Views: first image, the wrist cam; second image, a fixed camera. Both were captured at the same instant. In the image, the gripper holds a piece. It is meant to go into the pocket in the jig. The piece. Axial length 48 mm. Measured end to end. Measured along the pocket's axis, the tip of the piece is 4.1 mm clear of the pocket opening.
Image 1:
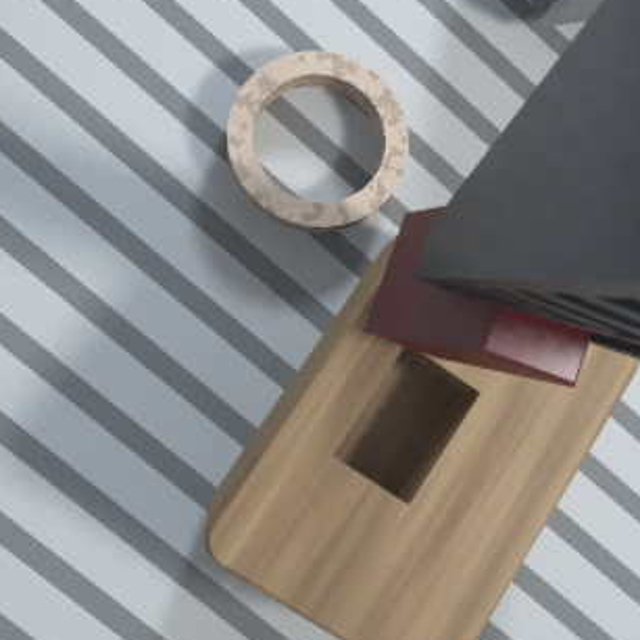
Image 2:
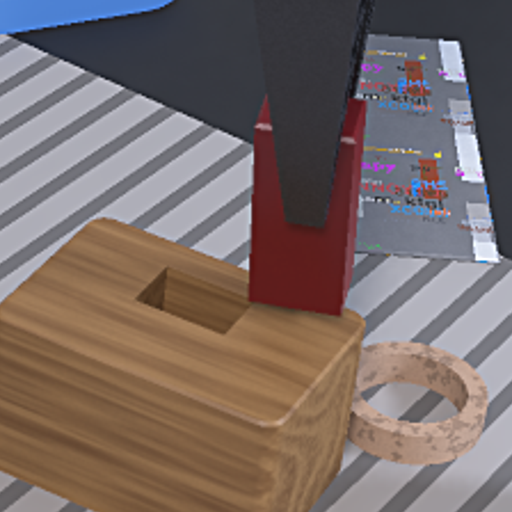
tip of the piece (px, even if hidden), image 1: (421, 286)
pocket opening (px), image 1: (408, 423)
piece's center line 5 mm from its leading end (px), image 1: (431, 286)
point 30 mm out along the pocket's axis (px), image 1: (448, 432)
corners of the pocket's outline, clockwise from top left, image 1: (406, 342), (480, 392), (409, 505), (331, 455)
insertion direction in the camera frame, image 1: [-0.28, 0.10, 0.96]
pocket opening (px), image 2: (195, 300)
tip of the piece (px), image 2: (300, 289)
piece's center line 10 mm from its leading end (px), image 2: (302, 254)
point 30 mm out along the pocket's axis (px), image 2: (209, 179)
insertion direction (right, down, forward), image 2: [-0.10, 0.79, 0.60]
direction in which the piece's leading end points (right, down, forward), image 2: [-0.01, 0.70, 0.71]
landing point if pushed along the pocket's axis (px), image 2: (298, 305)
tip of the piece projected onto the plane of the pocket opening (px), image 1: (416, 288)
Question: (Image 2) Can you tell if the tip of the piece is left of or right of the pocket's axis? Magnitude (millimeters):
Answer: 21.4 mm right
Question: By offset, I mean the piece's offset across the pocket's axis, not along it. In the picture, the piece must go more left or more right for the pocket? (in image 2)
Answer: More left
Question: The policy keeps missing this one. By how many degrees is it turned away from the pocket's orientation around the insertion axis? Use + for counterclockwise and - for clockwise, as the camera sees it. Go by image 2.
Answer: 15°
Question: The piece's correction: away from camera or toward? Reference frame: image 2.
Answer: Toward the camera.
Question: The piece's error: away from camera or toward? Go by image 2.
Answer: Away from the camera.
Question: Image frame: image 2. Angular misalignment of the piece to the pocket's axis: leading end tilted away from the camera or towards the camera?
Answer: away
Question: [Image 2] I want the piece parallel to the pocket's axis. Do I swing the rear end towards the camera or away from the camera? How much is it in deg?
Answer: 9° away
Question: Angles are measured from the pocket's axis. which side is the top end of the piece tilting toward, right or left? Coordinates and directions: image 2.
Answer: left
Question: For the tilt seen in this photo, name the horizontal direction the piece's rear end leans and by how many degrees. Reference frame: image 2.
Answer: Left, 4°
